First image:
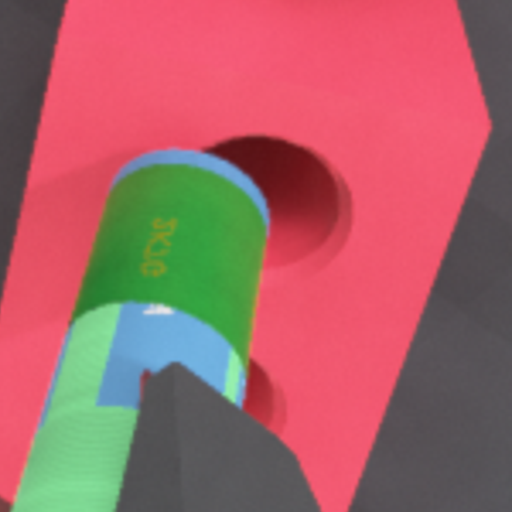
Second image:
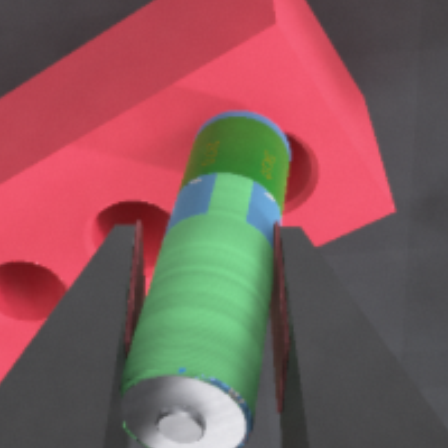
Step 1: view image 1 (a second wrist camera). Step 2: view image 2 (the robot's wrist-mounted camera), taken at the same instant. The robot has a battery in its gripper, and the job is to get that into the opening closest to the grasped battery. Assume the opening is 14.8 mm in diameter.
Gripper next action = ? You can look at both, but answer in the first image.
Swing the battery's back end 6.9° right and 5.3° closer to the camera, pivoting on its tip. Move the battery 6 mm right and 1 mm farther from the camera. Then slide it straight in.
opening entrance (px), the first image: [257, 212]
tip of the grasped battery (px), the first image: [188, 208]
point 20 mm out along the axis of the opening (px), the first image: [258, 401]
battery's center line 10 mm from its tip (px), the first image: [167, 302]
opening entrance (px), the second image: [263, 175]
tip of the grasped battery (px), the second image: [241, 151]
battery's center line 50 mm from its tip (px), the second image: [182, 419]
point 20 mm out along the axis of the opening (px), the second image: [270, 263]
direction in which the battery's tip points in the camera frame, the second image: [0.19, -0.62, 0.76]
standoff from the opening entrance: 1 mm
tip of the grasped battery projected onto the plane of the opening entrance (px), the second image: [241, 147]
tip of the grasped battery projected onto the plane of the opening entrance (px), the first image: [189, 199]
